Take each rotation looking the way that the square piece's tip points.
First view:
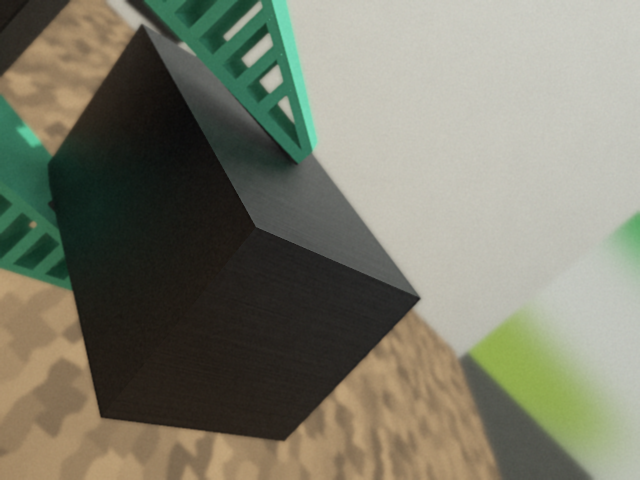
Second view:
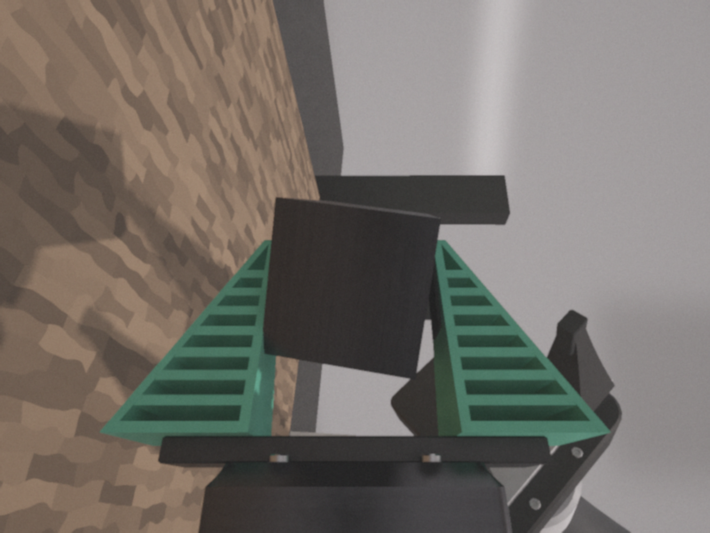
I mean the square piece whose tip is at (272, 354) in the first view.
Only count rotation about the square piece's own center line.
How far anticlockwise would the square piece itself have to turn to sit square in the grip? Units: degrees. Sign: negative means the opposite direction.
7
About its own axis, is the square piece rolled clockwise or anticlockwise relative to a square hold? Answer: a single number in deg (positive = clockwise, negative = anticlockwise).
7
